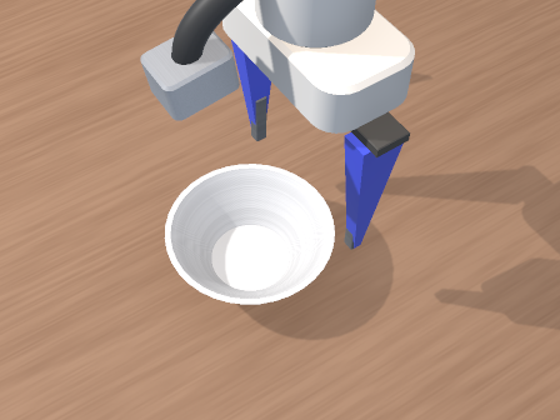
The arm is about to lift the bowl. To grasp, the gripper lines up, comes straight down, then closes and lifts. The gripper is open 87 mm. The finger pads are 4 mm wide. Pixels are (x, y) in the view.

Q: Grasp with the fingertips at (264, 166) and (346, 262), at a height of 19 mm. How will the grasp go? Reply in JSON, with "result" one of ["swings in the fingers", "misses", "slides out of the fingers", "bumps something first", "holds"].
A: {"result": "slides out of the fingers"}
